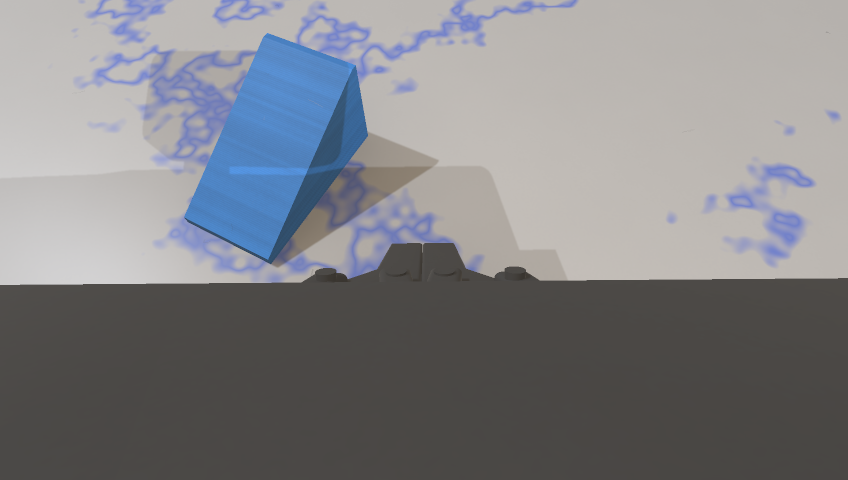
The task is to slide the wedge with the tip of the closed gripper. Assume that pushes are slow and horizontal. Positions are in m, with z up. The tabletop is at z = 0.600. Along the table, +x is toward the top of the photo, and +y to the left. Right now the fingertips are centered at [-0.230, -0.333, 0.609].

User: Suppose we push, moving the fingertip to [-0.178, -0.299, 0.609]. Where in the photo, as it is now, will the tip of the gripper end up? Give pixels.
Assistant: [320, 126]

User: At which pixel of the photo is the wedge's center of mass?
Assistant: [288, 139]

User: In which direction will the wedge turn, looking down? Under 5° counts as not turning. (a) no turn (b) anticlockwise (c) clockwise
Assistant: b
